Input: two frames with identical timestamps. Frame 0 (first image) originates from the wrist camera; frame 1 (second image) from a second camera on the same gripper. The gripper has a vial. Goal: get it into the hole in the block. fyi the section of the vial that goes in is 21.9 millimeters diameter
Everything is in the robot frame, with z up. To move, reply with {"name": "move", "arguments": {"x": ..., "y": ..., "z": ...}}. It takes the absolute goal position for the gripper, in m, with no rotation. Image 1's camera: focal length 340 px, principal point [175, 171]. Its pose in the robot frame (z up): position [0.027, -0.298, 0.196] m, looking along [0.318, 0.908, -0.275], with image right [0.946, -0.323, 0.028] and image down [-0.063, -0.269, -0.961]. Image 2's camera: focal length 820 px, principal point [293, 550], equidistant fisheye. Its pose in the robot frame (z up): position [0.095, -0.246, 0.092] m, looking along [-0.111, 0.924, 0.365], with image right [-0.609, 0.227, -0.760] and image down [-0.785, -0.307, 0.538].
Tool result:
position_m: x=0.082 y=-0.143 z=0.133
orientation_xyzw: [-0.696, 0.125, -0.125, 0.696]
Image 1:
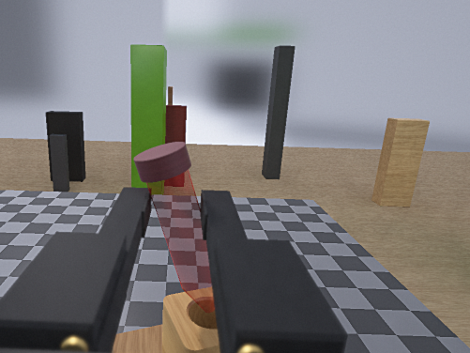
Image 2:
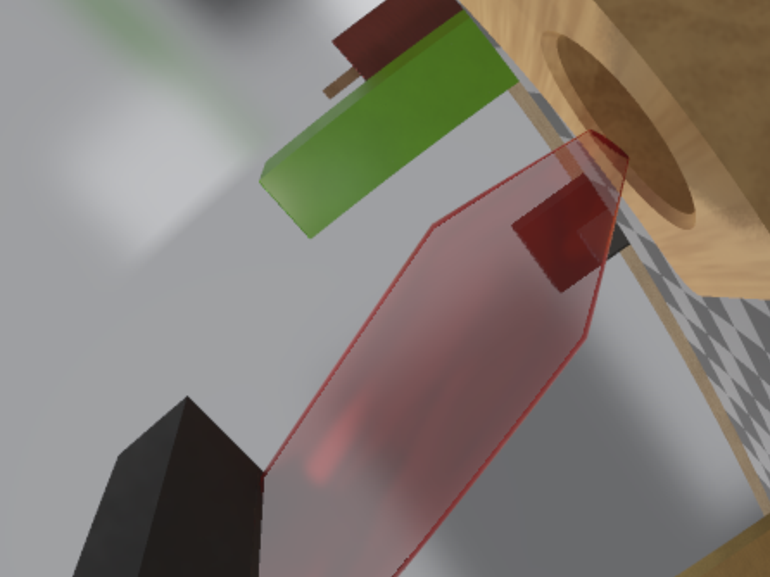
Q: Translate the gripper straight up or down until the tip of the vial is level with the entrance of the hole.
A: {"name": "move", "arguments": {"x": 0.082, "y": -0.143, "z": 0.131}}

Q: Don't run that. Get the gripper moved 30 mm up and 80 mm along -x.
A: {"name": "move", "arguments": {"x": 0.002, "y": -0.143, "z": 0.163}}
